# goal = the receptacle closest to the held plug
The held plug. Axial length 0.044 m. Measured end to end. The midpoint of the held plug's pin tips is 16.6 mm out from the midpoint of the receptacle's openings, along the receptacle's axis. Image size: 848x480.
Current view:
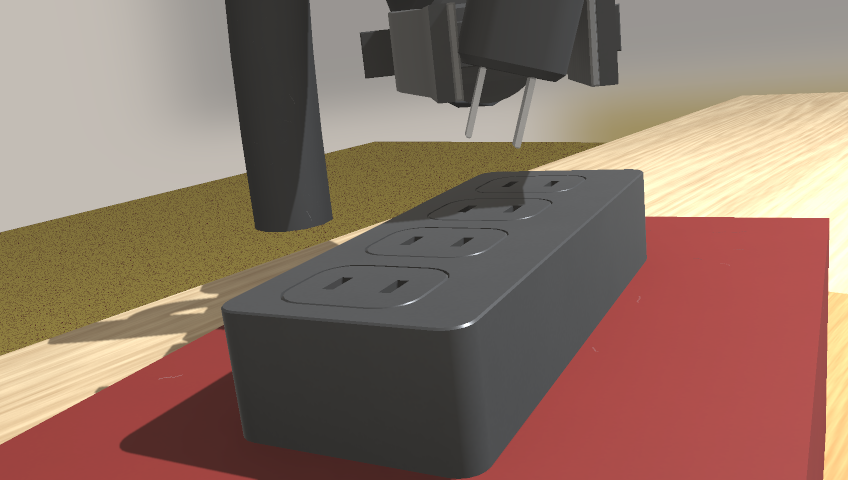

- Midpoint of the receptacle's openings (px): (489, 208)
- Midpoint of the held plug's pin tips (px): (491, 142)
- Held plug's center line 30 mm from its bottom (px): (518, 24)
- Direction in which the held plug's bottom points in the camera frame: [-0.20, 0.96, 0.21]
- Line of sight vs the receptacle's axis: 77°
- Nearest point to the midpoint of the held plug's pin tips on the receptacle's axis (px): (483, 145)
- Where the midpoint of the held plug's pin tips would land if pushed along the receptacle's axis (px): (497, 204)
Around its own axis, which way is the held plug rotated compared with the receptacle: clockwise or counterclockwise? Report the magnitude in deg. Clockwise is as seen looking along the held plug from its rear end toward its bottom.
Counterclockwise, 27°
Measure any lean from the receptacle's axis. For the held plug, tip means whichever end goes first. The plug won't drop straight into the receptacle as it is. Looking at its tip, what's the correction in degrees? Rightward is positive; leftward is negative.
+18°
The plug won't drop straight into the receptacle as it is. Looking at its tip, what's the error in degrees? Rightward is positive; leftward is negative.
-18°
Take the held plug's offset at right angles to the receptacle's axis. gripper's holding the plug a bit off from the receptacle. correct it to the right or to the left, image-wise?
to the left
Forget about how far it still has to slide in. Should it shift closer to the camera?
Yes
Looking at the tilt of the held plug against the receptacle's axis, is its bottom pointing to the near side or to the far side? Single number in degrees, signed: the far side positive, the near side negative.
-3
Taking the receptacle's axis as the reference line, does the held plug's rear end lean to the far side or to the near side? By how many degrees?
Far side, 3°
